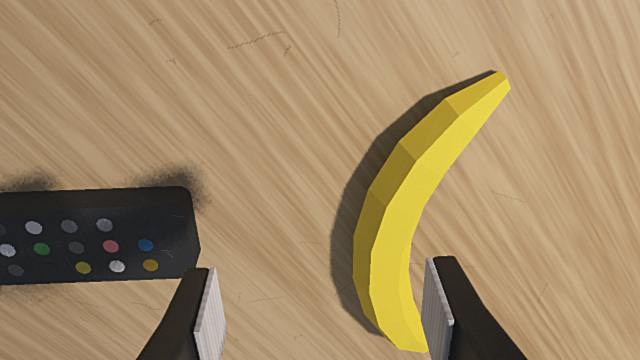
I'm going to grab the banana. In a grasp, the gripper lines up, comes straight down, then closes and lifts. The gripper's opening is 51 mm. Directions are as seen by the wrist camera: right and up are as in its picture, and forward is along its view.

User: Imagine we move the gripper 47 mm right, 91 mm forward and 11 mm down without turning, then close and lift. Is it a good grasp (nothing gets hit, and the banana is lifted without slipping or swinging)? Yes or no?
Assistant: No
